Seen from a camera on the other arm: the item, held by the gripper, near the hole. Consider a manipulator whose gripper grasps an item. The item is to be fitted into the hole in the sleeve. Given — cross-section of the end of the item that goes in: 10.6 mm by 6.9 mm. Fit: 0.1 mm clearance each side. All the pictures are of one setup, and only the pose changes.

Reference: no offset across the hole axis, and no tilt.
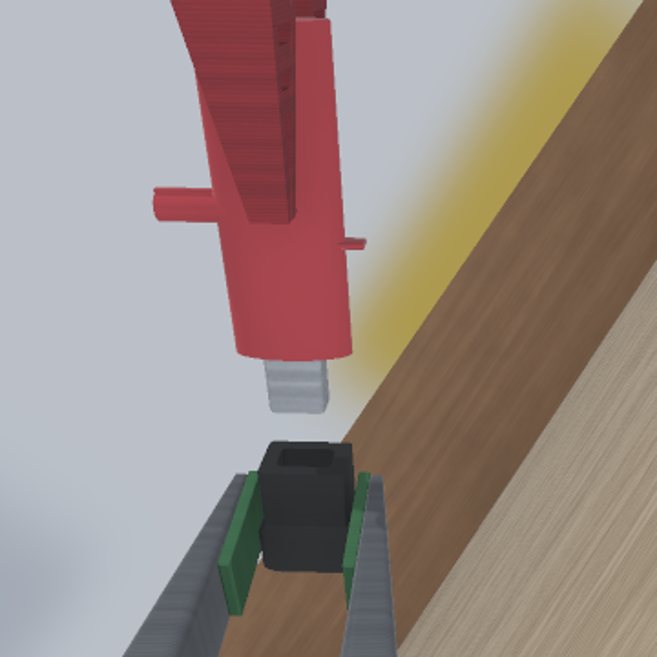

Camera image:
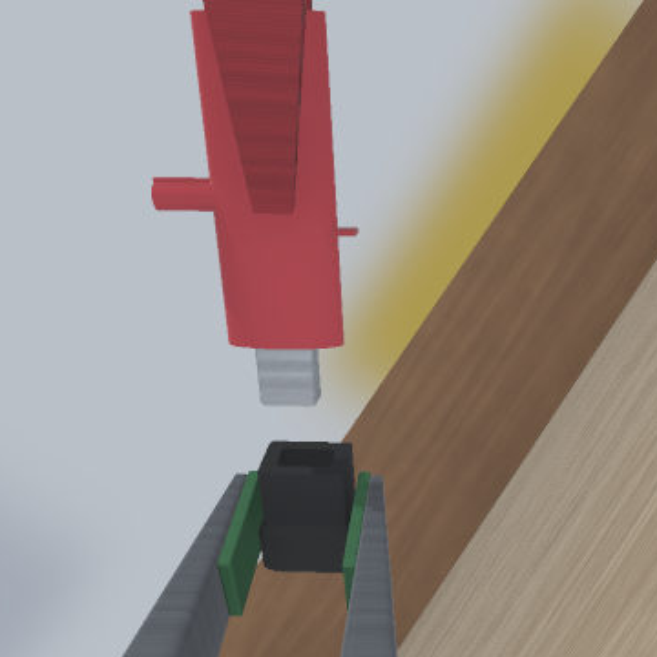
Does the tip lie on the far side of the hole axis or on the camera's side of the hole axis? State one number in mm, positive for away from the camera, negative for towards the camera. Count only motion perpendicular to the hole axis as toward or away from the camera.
0.4
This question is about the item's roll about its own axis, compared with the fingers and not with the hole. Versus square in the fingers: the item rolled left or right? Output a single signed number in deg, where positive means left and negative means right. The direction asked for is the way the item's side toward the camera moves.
8
